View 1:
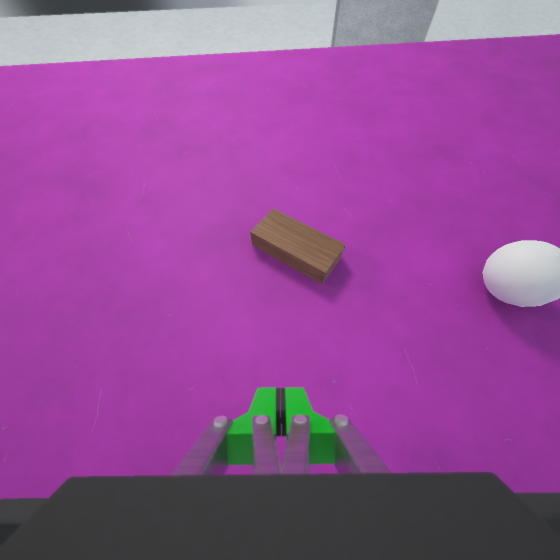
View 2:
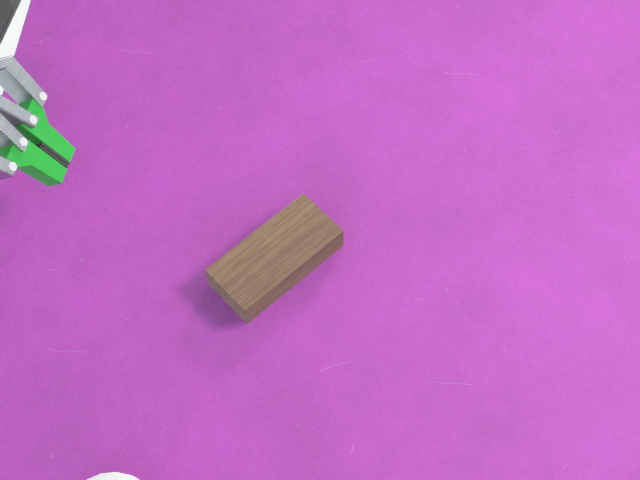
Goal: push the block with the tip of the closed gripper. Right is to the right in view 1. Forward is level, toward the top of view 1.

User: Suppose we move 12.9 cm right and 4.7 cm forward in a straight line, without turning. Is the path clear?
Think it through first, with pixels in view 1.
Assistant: Path of the gripper's tip: (280, 399) to (504, 309)
Height above the table: 3.8 cm to 3.8 cm
Nothing is in the way.
Answer: Yes
